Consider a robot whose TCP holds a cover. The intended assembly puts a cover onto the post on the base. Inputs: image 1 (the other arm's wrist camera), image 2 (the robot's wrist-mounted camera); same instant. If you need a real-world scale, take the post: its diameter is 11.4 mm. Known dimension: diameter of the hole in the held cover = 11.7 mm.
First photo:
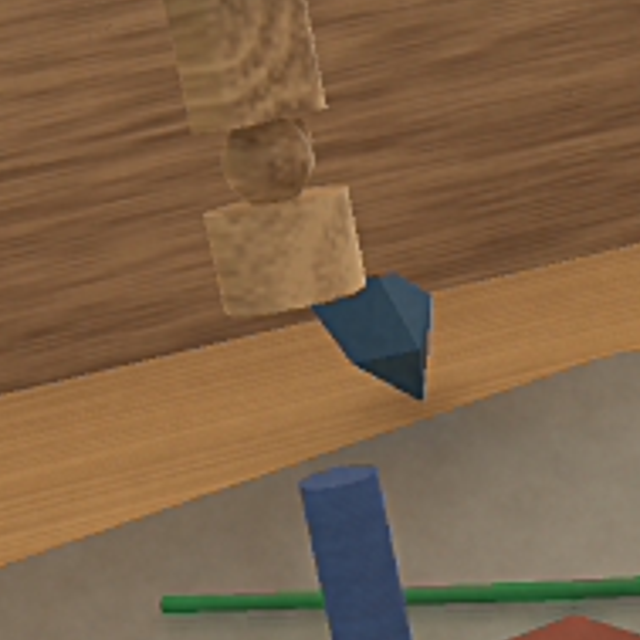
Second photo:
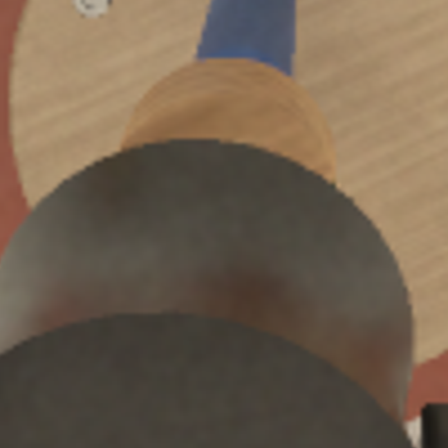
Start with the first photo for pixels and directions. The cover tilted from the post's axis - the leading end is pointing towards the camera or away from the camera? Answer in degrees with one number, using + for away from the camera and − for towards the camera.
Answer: 0

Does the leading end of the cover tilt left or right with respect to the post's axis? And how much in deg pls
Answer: 0°
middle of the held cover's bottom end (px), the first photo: (295,298)
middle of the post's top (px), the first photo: (337,476)
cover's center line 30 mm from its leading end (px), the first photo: (250,80)
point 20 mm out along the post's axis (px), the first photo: (309,339)
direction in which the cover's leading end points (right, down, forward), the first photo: [0.20, 0.95, 0.23]
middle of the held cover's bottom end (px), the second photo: (228,162)
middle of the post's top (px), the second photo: (238,99)
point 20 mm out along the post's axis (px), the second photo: (230,151)
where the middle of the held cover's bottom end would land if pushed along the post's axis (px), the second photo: (239,93)
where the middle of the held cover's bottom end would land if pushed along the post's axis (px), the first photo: (332,477)
